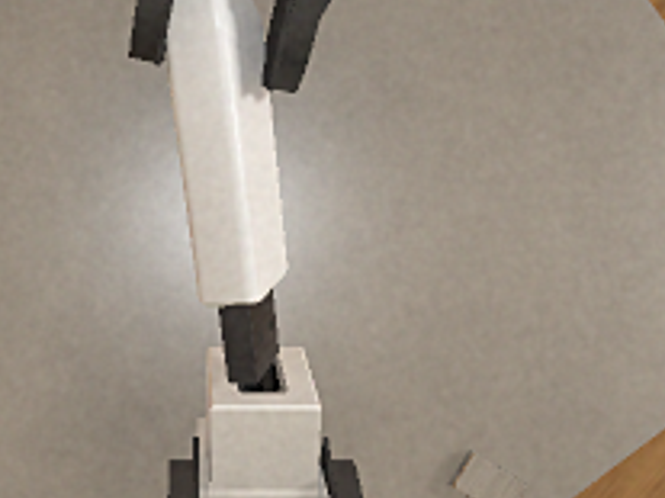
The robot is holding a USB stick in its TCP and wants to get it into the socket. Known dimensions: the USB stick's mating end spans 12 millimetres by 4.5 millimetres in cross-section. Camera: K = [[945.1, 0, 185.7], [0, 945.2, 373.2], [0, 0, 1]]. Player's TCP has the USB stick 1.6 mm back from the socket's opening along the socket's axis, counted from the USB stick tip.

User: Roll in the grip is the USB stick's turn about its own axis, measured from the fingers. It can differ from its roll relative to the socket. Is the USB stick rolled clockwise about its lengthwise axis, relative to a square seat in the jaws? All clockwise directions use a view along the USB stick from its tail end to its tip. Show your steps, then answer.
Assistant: Across its tip, its midline runs from (239, 368) to (269, 368)
Square in the fingers, that would run from (239, 370) to (270, 366)
So it's rolled about 20° clockwise
Answer: yes
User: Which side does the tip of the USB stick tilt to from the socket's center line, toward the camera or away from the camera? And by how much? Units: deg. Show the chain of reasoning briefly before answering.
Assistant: If it were straight, the USB stick would be seen about 68° from end-on
It's seen about 70° from end-on
Its tail end leans 70 - 68 = 2° away from the camera, so its tip points toward the camera
Answer: toward, 2 degrees
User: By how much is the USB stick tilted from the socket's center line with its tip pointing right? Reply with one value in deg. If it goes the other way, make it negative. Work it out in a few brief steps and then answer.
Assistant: Tip at (254, 368)
30 mm back along its center line: (229, 158)
If it were straight, that would be at (261, 157)
The difference has a component of 31.4 px left
At about 7.56 px/mm, that's 31.4 / 7.56 = 4.2 mm
Its tail end leans asin(4.2 / 30) = 8° that way, so its tip points right
Answer: 8
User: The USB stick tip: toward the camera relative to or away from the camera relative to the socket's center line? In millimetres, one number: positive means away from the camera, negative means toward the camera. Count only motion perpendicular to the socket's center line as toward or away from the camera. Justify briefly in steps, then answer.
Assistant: Tip at (254, 368), socket at (260, 374)
Gap along the axis ≈ 1.6 mm
Pushed straight in, it lands at (254, 378)
Its miss has a component of 4.3 px toward the camera
Scale that way ≈ 2.68 px/mm
Offset = 4.3 / 2.68 = 1.6 mm
Answer: -1.6
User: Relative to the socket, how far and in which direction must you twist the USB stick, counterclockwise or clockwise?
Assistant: Twist it 20° counterclockwise.
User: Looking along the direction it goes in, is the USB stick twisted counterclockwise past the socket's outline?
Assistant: No.
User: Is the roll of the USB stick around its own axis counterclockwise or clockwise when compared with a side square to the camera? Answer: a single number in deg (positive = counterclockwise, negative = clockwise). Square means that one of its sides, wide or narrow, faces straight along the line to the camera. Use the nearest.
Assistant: -18
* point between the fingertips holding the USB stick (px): (211, 74)
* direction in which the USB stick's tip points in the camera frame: [0.14, 0.93, 0.34]
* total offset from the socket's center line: 1.8 mm
